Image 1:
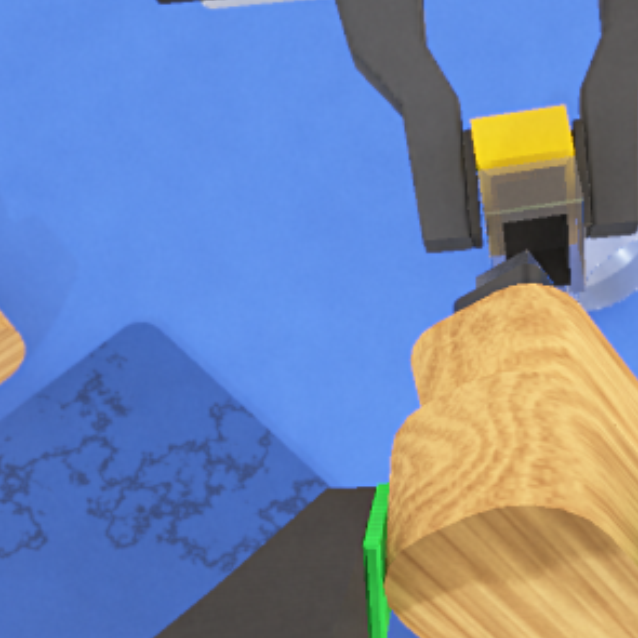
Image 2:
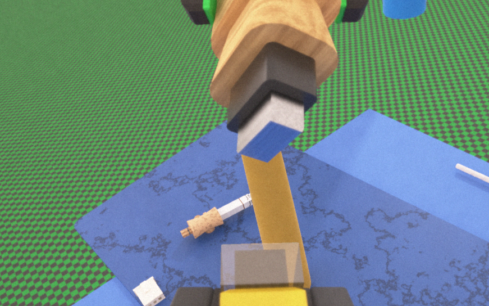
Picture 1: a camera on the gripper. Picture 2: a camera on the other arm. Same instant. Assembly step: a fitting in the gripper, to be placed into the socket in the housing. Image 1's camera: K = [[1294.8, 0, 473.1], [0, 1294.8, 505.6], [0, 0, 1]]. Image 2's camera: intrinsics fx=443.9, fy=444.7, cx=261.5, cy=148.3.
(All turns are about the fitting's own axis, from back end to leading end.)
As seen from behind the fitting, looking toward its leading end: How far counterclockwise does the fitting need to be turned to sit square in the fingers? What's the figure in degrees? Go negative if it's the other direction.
-31.9
